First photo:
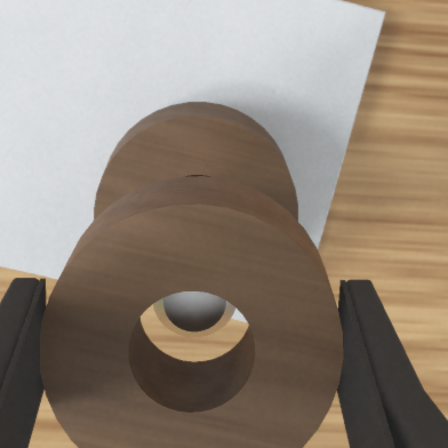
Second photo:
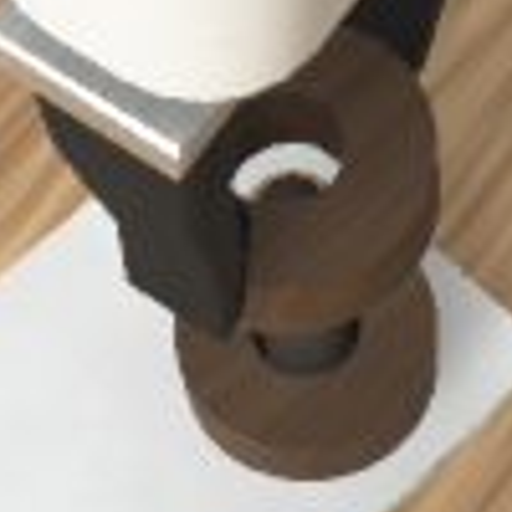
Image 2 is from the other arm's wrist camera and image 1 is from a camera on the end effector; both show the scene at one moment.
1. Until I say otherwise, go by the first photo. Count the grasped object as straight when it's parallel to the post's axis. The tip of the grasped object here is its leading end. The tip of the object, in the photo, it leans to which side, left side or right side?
right

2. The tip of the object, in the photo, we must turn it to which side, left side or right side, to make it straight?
left

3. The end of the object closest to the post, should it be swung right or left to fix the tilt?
It should be swung left.
